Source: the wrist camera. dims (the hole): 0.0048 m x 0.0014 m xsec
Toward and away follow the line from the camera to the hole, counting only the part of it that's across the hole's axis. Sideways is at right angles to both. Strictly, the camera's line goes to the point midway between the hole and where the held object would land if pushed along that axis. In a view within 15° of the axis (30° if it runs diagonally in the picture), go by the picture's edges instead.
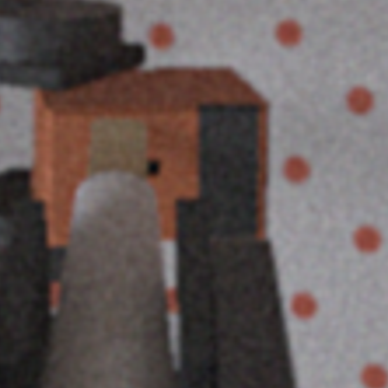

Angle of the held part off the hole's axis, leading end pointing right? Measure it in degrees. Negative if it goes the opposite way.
15
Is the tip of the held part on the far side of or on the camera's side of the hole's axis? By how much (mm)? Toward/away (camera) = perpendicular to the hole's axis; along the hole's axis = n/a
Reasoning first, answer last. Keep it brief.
Leading end at (119, 122), hole at (130, 168)
Gap along the axis ≈ 1.4 mm
Pushed straight in, it lands at (117, 118)
Its miss has a component of 50.5 px towards the camera
Scale that way ≈ 12.43 px/mm
Offset = 50.5 / 12.43 = 4.1 mm
So: Camera's side, 4.1 mm
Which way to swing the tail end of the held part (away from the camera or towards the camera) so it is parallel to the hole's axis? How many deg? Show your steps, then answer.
Leading end at (119, 122)
20 mm back along its center line: (113, 288)
If it were straight, that would be at (158, 195)
The difference has a component of 67.0 px away from the camera
At about 15.25 px/mm, that's 67.0 / 15.25 = 4.4 mm
Its tail end leans asin(4.4 / 20) = 13° that way, so its leading end points towards the camera
So: Towards, 13°
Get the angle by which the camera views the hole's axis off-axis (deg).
17°
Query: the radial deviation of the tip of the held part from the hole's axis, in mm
4.2 mm
